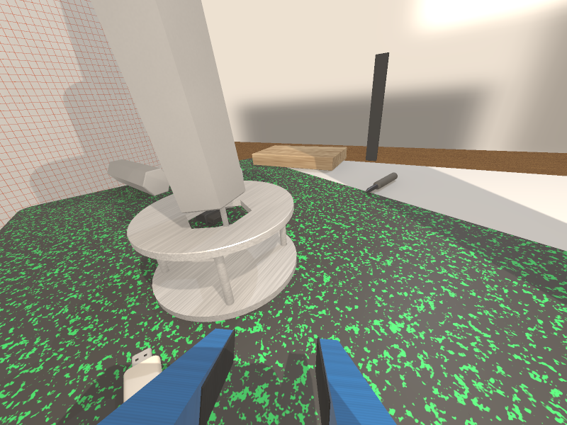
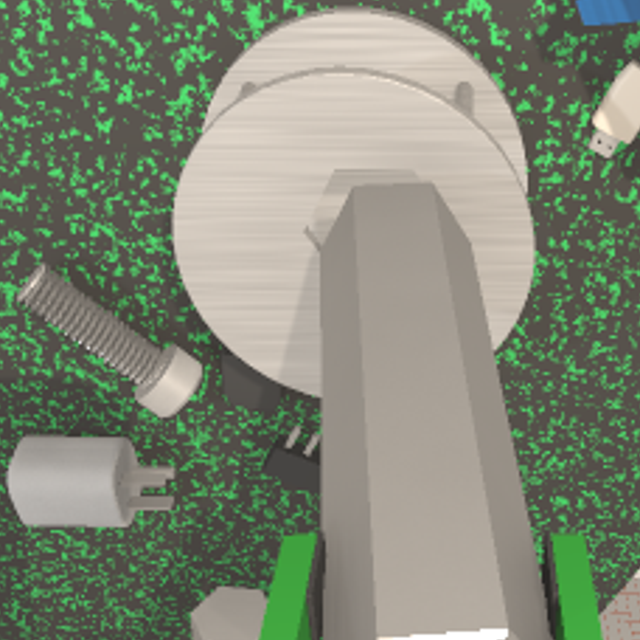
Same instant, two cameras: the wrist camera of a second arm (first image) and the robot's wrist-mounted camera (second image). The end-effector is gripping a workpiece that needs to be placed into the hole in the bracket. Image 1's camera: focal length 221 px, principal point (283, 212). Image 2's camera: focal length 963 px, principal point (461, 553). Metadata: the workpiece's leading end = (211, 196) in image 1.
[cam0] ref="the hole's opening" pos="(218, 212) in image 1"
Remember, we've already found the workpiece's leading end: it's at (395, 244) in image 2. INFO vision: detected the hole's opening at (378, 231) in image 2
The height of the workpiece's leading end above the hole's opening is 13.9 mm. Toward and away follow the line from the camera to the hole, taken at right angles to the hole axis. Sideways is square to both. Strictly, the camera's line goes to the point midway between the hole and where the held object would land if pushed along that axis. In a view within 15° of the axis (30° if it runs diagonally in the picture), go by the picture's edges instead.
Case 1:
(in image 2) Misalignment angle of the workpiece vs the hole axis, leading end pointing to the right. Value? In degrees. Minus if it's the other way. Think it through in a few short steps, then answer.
Leading end at (395, 244)
50 mm back along its center line: (407, 354)
If it were straight, that would be at (386, 355)
The difference has a component of 20.7 px to the right
At about 4.28 px/mm, that's 20.7 / 4.28 = 4.8 mm
Its rear end leans asin(4.8 / 50) = 6° that way, so its leading end points to the left
So: -6

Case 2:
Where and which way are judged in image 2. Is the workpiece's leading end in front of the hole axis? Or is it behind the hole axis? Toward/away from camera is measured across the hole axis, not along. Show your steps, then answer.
Image 2: leading end at (395, 244), hole at (378, 231)
Image 1: leading end at (211, 196), hole at (218, 212)
Let g be the gap along the axis, d the offset away from image 2's camera, and s the offset to the right in image 2
s ≈ 5.1 mm
In image 2 it looks 2.6 mm out along the axis: 0.49 g + 0.87 d - 0.02 s = 2.6
In image 1 it looks 10.0 mm out along the axis: 0.91 g + 0.35 d - 0.22 s = 10.0
Solving: g = 14.1 mm, d = -4.8 mm
So: In front

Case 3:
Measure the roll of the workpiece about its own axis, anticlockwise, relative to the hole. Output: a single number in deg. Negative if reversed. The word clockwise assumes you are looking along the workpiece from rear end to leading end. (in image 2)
0

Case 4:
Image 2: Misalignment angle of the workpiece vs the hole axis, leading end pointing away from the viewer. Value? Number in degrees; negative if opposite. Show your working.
Leading end at (395, 244)
50 mm back along its center line: (407, 354)
If it were straight, that would be at (386, 355)
The difference has a component of 2.5 px toward the viewer
At about 3.54 px/mm, that's 2.5 / 3.54 = 0.7 mm
Its rear end leans asin(0.7 / 50) = 1° that way, so its leading end points away from the viewer
So: +1
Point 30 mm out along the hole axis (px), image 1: (207, 165)
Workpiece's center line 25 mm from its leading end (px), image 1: (197, 153)
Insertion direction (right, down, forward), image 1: [0.07, 0.89, 0.45]
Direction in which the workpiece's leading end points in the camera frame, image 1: [0.12, 0.84, 0.52]
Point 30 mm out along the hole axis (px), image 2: (371, 290)
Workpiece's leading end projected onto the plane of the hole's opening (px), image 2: (397, 218)
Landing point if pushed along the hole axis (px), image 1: (216, 217)
